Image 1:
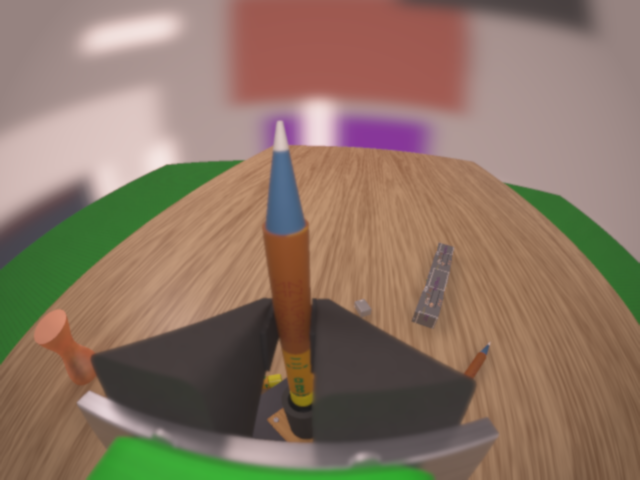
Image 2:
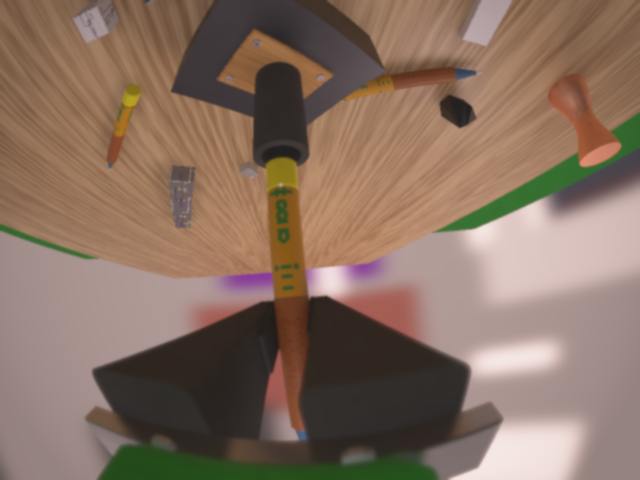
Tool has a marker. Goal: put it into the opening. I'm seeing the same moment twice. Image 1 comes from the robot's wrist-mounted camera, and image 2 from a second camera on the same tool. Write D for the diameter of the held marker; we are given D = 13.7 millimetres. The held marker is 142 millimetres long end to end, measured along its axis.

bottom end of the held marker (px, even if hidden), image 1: (303, 396)
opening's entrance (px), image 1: (302, 399)
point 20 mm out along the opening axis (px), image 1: (300, 385)
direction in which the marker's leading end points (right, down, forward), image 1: [0.00, 0.86, 0.51]
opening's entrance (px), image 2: (281, 156)
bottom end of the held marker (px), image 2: (281, 164)
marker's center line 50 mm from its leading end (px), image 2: (289, 276)
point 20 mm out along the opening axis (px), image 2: (283, 196)
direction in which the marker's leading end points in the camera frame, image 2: [-0.11, -0.97, 0.22]
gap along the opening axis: 4 mm
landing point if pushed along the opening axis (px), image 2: (280, 156)
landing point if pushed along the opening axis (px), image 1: (303, 398)
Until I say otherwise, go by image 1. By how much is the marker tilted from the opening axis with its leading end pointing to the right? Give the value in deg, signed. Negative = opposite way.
0
